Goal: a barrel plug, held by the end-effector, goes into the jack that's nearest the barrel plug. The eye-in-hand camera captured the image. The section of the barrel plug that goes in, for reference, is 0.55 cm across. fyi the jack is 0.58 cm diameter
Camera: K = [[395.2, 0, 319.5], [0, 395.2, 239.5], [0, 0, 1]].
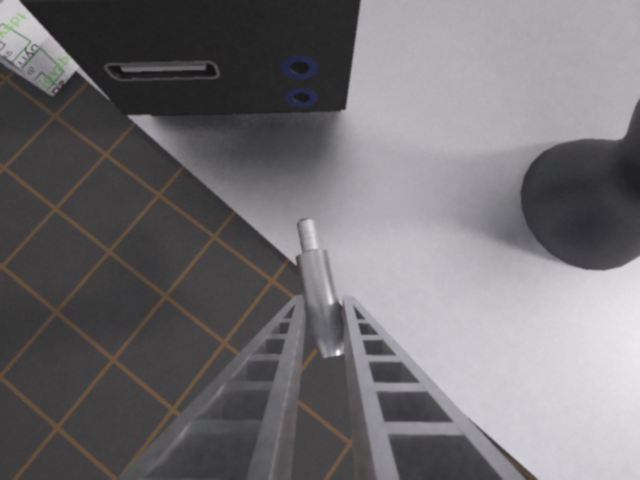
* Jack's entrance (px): [301, 97]
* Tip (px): [305, 220]
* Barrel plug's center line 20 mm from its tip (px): [317, 284]
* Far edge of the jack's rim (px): [301, 102]
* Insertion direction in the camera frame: [-0.03, -0.98, 0.21]
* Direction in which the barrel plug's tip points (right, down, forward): [-0.20, -0.94, 0.27]
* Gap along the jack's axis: 41.0 mm
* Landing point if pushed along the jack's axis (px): [301, 99]
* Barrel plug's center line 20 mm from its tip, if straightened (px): [306, 285]
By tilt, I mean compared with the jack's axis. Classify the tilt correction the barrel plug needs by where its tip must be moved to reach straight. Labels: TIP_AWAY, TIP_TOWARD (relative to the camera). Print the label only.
TIP_TOWARD
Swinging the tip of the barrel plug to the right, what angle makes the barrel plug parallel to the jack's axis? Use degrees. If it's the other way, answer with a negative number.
9.2
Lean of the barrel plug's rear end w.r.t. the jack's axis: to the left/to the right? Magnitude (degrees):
9.2° right
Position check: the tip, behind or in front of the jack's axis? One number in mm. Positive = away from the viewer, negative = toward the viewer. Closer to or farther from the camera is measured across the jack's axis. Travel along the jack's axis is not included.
0.8
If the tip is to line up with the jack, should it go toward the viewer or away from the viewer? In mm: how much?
0.8 mm toward
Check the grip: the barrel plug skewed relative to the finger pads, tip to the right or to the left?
Left
